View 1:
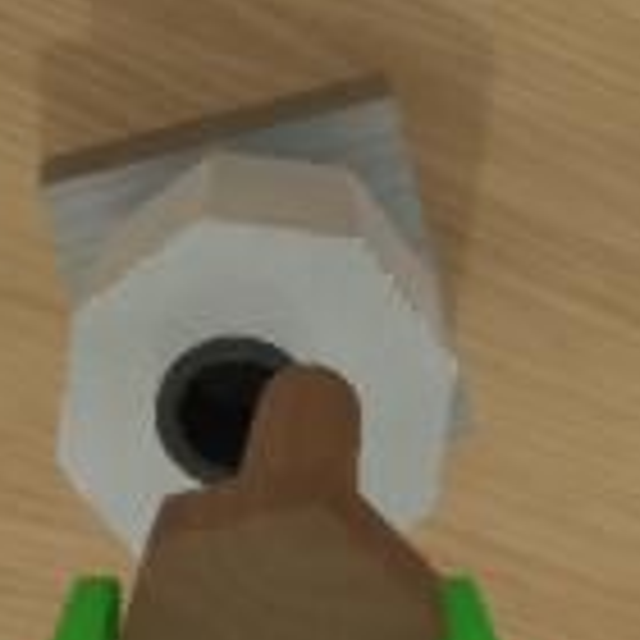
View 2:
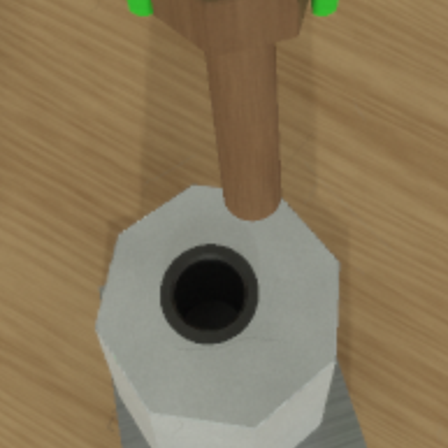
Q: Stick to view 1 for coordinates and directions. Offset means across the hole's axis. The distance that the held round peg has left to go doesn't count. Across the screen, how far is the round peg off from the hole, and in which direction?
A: 10 mm to the right
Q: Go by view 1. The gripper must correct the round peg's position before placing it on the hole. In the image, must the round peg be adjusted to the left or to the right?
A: To the left
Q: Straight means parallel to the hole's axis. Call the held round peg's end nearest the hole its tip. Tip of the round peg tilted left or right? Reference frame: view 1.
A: Right
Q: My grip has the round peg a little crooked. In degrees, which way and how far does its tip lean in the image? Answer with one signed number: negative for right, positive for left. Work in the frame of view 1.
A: -3°
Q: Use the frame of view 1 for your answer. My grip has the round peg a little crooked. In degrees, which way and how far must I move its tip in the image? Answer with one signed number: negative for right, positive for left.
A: 3°
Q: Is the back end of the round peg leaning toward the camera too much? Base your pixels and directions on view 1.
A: Yes
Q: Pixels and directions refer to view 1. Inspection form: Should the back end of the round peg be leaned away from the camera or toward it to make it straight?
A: The back end should be leaned 4° away from the camera.
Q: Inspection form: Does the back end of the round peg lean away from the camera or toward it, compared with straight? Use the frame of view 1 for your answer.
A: The back end leans 4° toward the camera.
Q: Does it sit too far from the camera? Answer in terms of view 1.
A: No.
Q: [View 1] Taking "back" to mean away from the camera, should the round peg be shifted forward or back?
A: back
